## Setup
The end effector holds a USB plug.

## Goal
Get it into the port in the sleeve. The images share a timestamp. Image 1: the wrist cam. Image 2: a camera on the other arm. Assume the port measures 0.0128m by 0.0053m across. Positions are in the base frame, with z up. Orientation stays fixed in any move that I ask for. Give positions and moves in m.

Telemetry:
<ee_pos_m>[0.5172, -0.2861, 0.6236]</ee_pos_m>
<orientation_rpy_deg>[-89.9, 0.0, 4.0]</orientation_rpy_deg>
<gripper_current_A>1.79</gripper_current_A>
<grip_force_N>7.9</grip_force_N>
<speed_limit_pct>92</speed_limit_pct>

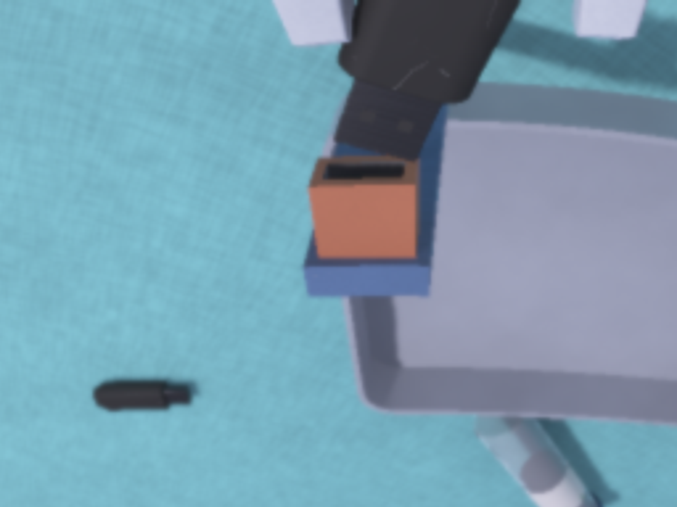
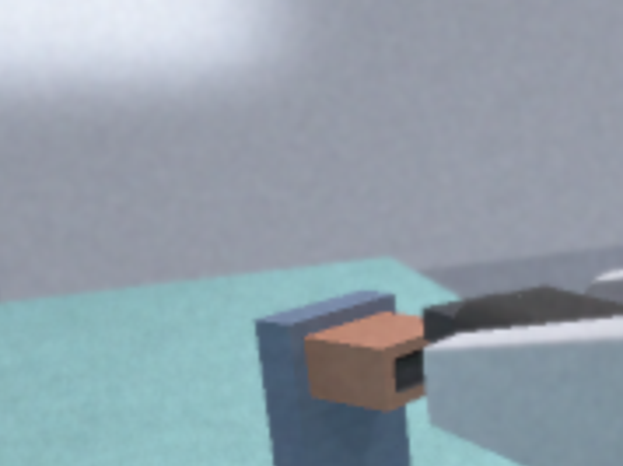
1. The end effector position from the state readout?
[0.5172, -0.2861, 0.6236]
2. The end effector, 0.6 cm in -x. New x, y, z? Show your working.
Now at [0.5172, -0.2861, 0.6236]
Move by [-0.0060, 0.0000, 0.0000]
x: 0.5172 - 0.0060 = 0.5112
y: -0.2861 + 0.0000 = -0.2861
z: 0.6236 + 0.0000 = 0.6236
Answer: [0.5112, -0.2861, 0.6236]
